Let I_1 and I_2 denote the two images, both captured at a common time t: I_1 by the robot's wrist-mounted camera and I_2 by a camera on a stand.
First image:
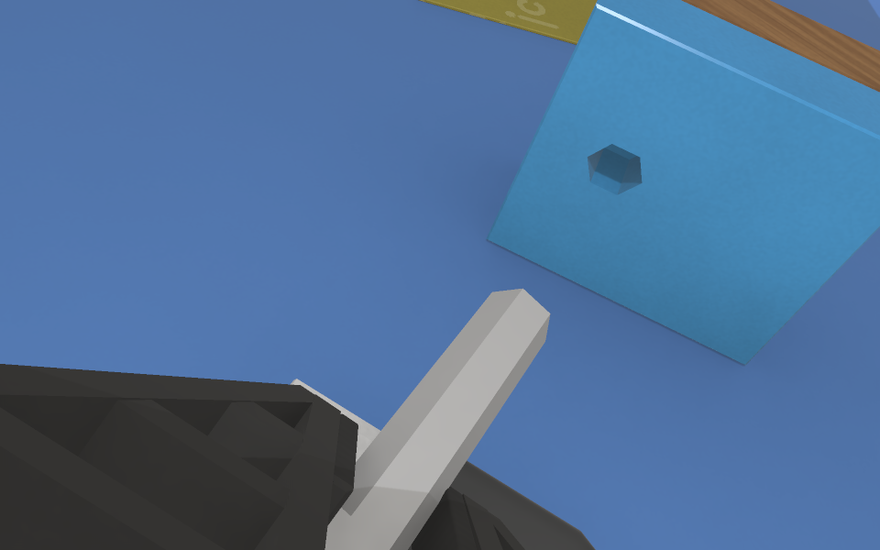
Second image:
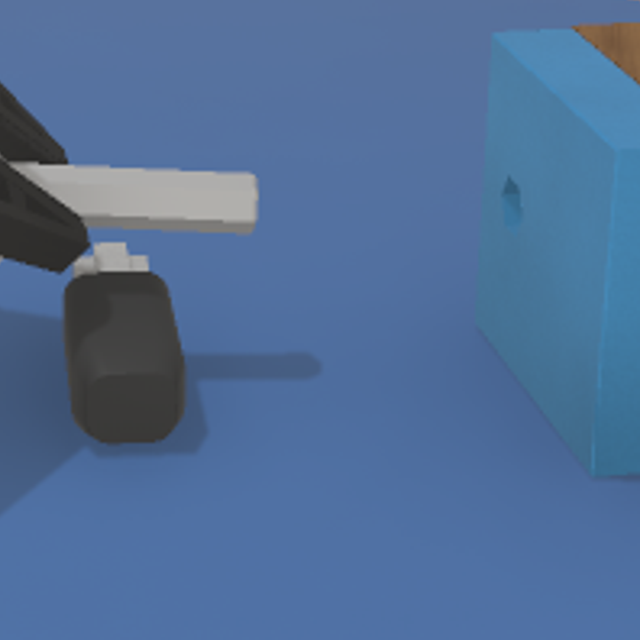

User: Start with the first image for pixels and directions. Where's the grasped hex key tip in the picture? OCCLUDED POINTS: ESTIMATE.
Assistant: (520, 314)
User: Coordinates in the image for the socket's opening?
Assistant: (614, 170)
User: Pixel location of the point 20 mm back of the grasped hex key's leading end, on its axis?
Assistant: (445, 416)
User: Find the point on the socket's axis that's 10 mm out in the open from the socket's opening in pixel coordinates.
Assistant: (601, 206)
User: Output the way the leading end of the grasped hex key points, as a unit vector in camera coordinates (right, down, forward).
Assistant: [0.47, -0.52, 0.71]
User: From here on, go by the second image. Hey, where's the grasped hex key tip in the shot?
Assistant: (255, 204)
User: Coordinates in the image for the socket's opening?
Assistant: (512, 206)
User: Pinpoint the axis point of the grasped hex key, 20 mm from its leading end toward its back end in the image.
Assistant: (121, 198)
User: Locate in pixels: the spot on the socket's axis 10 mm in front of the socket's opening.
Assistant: (449, 210)
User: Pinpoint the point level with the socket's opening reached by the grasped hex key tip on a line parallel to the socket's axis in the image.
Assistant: (501, 187)
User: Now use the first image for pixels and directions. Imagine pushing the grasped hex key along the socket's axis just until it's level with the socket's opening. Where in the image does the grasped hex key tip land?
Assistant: (589, 151)
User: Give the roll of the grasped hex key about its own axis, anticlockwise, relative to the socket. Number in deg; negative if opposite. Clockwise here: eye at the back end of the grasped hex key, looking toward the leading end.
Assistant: -14
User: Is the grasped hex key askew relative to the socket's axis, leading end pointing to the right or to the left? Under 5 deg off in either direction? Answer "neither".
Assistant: right
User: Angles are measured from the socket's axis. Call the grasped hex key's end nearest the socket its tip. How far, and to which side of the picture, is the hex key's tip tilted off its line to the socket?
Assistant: 9° to the right
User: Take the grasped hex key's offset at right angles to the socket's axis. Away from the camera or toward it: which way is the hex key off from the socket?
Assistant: toward
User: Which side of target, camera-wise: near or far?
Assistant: Near.
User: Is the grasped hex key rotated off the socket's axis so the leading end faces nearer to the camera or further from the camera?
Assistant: further
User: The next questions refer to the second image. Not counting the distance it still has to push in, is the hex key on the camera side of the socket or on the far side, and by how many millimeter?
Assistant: On the far side, 4.1 mm.
